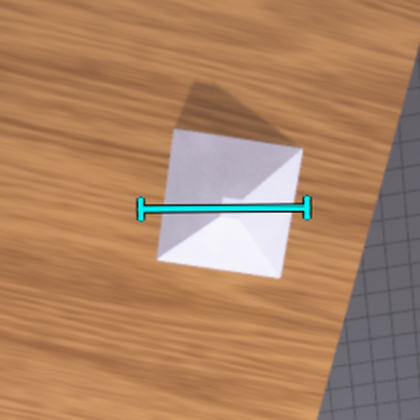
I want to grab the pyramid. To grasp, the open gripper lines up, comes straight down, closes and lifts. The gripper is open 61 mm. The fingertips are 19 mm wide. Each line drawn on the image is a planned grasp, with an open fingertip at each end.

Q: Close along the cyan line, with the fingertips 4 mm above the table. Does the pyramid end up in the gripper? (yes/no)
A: no
